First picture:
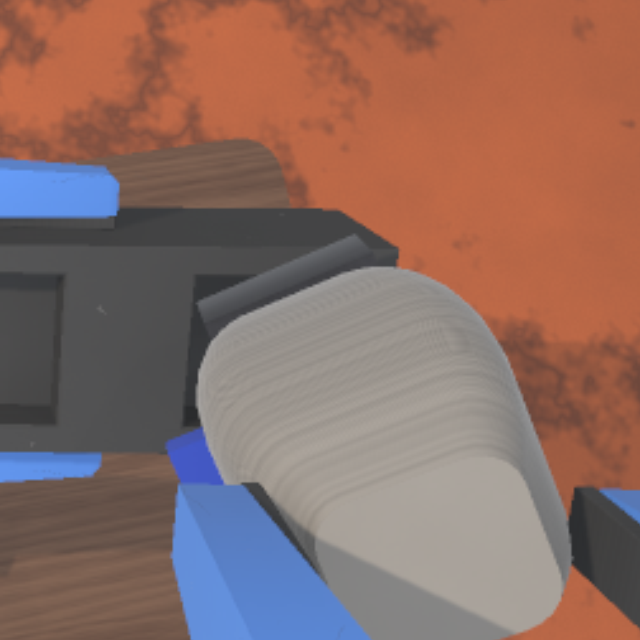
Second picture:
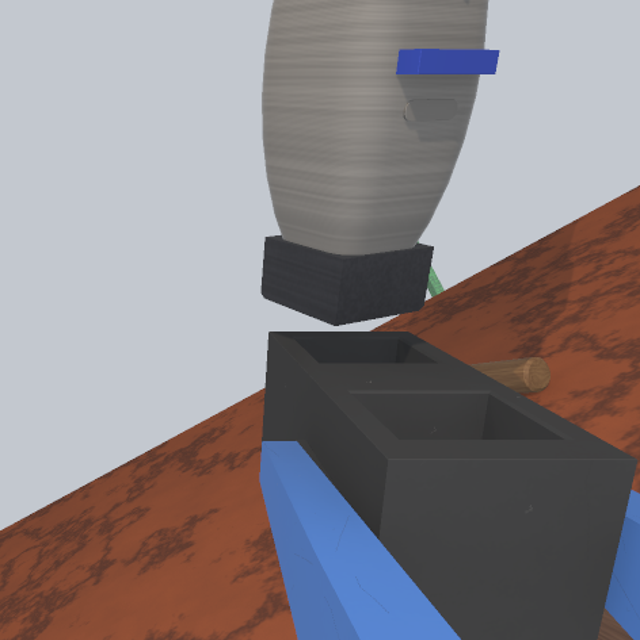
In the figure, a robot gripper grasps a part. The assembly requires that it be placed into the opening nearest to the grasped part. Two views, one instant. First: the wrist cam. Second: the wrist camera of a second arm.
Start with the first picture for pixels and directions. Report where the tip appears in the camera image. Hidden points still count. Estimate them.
[303, 338]
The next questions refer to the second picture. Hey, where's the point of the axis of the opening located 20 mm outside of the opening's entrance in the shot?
[371, 258]
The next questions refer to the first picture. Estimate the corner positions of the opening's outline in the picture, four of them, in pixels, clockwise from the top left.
[197, 277], [358, 279], [338, 429], [184, 427]
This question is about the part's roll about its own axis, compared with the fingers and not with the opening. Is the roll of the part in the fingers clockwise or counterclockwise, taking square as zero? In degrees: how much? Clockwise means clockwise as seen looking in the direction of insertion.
27 deg counterclockwise
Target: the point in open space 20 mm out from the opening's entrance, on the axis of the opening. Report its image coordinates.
[303, 393]
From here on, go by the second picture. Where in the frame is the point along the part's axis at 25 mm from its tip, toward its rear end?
[353, 189]
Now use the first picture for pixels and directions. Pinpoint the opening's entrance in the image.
[269, 354]
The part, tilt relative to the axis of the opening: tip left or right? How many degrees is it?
6 deg right
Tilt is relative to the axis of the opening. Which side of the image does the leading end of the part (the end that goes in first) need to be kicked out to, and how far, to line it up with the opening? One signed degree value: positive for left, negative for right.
6°
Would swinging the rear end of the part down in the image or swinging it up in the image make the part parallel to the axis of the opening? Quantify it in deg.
0 deg
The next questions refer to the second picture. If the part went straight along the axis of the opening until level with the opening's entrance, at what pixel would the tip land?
[335, 346]
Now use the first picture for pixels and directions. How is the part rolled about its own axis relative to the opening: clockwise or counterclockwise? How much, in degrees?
27 deg counterclockwise
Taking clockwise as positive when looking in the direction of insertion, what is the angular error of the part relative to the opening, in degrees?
-27°
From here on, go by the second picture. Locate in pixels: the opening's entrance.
[362, 348]
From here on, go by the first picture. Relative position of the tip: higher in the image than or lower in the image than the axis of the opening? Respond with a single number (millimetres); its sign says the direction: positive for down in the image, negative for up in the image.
-5
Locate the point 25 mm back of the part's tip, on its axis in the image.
[332, 388]
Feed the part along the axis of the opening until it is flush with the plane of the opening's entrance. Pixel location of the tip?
[287, 322]
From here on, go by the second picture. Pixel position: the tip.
[339, 304]
